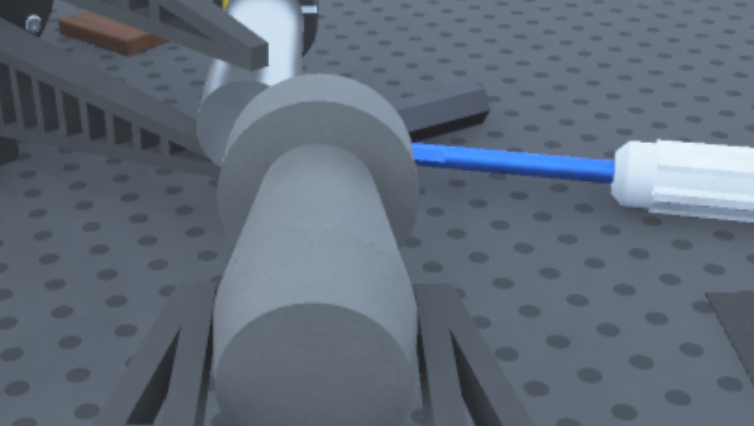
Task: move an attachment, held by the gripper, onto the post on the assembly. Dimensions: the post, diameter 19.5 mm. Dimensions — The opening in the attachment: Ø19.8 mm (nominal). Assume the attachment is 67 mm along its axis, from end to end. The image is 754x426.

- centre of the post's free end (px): [247, 128]
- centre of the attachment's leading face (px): [319, 164]
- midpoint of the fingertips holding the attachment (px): [315, 296]
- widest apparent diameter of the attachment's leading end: 187 px
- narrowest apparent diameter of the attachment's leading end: 174 px
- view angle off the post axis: 24.1°
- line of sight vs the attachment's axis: 21.3°
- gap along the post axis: 24.6 mm
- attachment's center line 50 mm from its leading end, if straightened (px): [318, 339]
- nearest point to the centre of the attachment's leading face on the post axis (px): [238, 188]
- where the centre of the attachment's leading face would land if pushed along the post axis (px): [319, 107]
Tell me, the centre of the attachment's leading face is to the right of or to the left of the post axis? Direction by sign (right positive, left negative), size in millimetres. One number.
13.2
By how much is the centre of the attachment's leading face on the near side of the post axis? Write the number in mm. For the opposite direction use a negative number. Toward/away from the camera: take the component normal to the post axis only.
5.6
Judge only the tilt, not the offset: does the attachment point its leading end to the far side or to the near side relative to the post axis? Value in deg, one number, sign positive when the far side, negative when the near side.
4.5
